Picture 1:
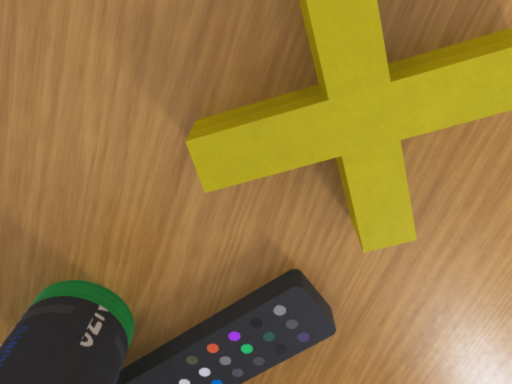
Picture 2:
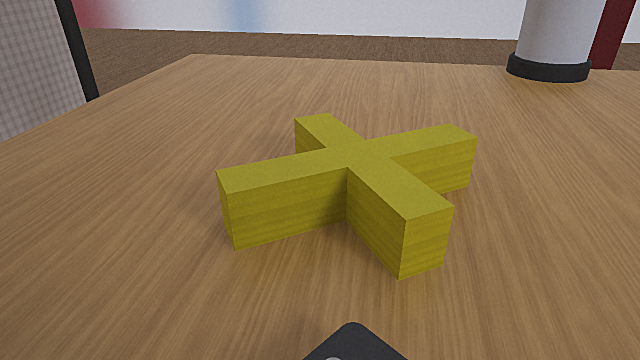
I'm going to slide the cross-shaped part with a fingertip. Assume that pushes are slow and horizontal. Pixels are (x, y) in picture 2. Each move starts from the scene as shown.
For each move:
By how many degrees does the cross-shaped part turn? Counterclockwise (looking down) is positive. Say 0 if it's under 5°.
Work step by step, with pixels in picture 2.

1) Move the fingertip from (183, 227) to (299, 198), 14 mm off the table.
Center of mass: (355, 179)
The line of the push goes through the center of mass.
That leaves almost no lever to turn it.
Answer: 0

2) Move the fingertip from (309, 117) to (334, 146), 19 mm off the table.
Center of mass: (355, 179)
Looking along the push, its line passes 1 mm left of the center of mass.
That leaves almost no lever to turn it.
Answer: 0

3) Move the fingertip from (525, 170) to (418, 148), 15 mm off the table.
Center of mass: (355, 179)
Looking along the push, its line passes 60 mm right of the center of mass.
Pushing on the right turns it counterclockwise.
Answer: 25
